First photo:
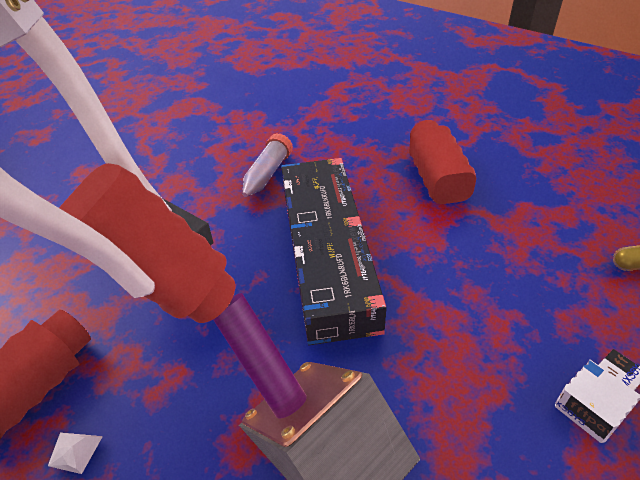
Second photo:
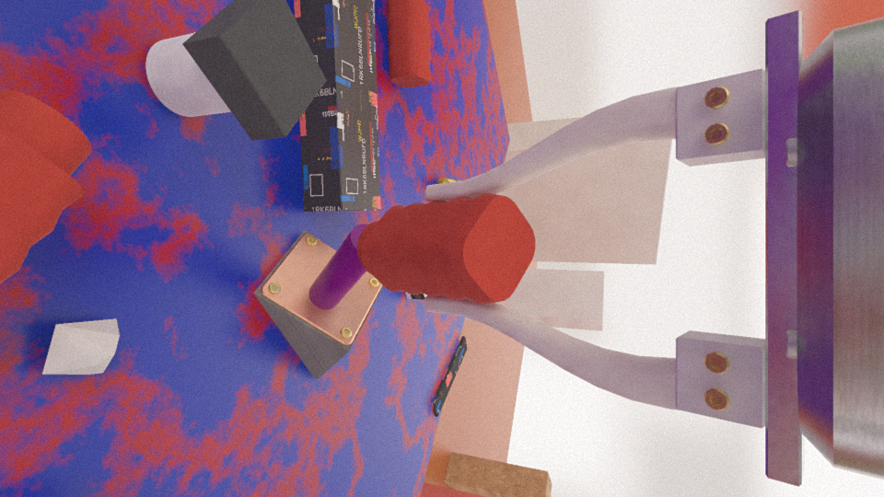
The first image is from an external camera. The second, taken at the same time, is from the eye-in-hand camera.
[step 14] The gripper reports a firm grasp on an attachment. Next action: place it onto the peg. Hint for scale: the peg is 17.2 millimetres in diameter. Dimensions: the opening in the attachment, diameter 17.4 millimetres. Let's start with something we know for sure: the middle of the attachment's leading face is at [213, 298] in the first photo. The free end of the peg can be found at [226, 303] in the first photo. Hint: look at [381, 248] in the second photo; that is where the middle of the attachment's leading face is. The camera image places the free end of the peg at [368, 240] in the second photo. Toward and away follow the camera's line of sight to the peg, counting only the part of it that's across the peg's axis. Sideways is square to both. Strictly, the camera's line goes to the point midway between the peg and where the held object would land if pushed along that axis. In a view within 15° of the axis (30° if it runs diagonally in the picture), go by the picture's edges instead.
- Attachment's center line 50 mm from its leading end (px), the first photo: [128, 229]
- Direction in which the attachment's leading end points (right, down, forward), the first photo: [0.52, 0.60, 0.60]
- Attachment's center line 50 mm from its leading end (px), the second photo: [458, 248]
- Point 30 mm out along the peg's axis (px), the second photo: [399, 201]
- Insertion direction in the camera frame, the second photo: [-0.53, 0.50, 0.69]
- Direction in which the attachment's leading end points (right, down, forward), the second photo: [-0.64, 0.00, 0.77]
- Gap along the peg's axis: 0.63 cm
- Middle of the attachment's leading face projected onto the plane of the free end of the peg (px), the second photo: [375, 255]
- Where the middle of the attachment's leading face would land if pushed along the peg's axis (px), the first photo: [221, 310]
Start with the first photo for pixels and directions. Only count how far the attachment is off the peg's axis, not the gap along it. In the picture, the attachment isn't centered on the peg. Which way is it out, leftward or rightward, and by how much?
Leftward, 3.4 mm
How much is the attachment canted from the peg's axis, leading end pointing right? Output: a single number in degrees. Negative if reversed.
15
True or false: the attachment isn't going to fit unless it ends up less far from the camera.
False
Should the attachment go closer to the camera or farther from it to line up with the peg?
Farther
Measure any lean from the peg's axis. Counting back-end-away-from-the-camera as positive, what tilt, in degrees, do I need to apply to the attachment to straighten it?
27 degrees
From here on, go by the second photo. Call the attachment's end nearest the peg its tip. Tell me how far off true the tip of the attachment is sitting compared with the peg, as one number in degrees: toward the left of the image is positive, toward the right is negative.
23°
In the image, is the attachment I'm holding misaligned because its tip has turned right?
No
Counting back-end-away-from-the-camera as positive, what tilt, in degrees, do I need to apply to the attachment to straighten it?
20 degrees
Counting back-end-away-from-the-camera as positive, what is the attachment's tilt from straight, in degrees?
-20 degrees
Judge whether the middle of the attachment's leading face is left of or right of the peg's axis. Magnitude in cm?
Right, 0.68 cm
